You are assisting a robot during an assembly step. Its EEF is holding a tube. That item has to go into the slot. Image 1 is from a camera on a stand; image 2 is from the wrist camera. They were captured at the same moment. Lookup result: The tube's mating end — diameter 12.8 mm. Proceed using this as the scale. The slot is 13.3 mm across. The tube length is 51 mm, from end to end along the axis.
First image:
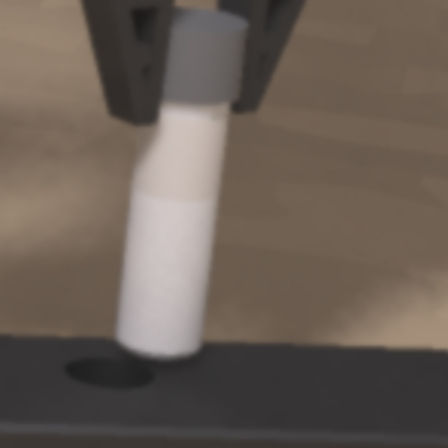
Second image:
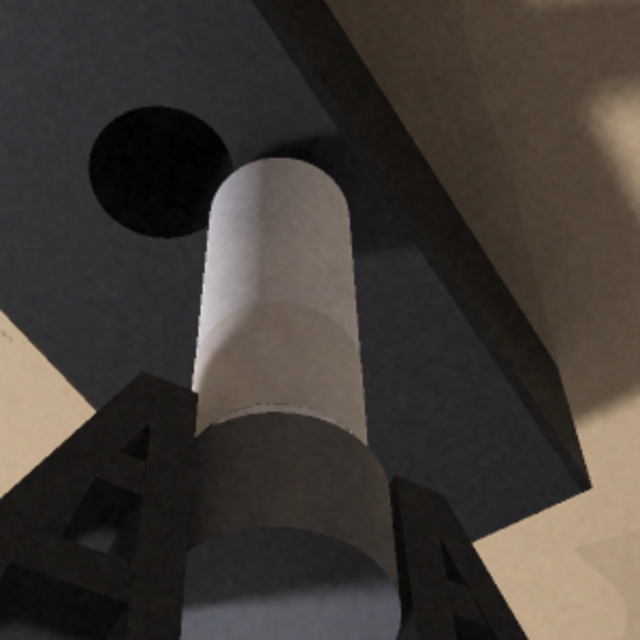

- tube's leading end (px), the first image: (157, 345)
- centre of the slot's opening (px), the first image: (109, 373)
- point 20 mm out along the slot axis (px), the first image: (123, 245)
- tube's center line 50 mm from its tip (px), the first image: (194, 23)
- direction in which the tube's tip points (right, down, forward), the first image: [-0.07, 0.95, 0.31]
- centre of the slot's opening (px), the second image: (161, 174)
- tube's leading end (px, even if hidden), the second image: (279, 216)
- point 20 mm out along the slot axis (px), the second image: (141, 290)
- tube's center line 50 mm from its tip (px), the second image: (275, 612)
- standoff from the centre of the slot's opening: 2 mm
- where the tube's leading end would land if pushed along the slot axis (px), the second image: (279, 206)
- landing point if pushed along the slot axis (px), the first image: (156, 358)

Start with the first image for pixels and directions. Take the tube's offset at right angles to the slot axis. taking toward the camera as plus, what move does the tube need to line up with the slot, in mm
+9 mm

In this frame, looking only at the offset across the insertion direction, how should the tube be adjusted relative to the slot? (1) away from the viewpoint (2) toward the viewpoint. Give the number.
2

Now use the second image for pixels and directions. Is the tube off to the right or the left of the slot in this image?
The right
